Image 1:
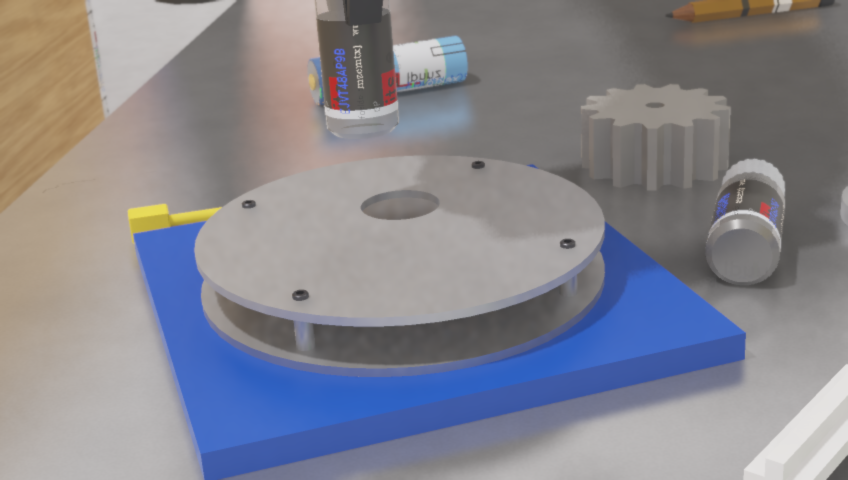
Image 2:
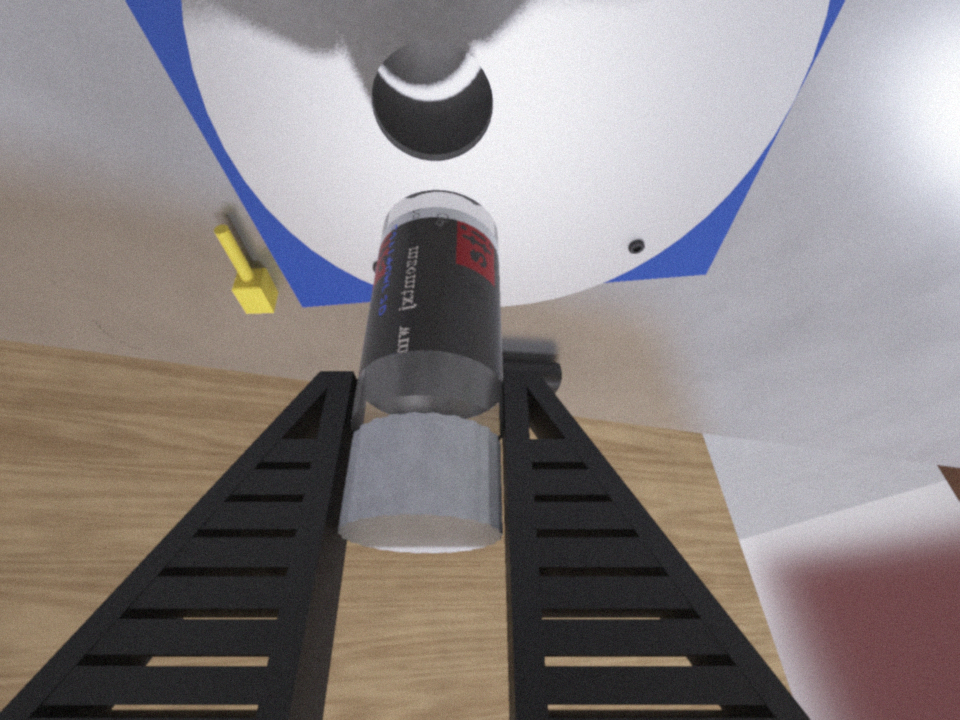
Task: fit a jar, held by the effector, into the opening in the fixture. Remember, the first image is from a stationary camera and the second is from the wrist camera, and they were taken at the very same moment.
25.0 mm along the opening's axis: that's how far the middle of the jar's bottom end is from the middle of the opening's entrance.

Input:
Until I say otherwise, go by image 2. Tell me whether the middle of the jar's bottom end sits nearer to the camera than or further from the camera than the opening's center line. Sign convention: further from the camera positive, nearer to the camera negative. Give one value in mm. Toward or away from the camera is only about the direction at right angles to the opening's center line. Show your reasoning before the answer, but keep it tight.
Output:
Image 2: leading end at x=441, y=230, opening at x=433, y=107
Image 1: leading end at x=363, y=131, opening at x=400, y=204
Let g be the gap along the axis, d the offset away from image 2's camera, and s the offset to the right in image 2
s ≈ 1.0 mm
In image 2 it looks 20.3 mm out along the axis: 0.48 g + 0.87 d - 0.01 s = 20.3
In image 1 it looks 22.3 mm out along the axis: 0.93 g - 0.06 d - 0.36 s = 22.3
Solving: g = 25.0 mm, d = 9.6 mm
Answer: 9.6
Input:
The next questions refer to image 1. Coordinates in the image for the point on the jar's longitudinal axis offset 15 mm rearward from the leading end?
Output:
x=359, y=80
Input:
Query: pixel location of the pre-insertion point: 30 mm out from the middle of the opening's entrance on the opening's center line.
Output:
x=393, y=109
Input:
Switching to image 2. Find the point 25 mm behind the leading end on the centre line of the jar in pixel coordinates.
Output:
x=434, y=339
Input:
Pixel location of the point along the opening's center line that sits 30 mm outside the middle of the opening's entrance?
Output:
x=434, y=207
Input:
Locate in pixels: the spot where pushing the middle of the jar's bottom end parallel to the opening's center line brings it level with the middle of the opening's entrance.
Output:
x=439, y=150
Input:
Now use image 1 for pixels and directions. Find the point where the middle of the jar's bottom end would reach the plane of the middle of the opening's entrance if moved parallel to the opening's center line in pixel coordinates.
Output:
x=370, y=210
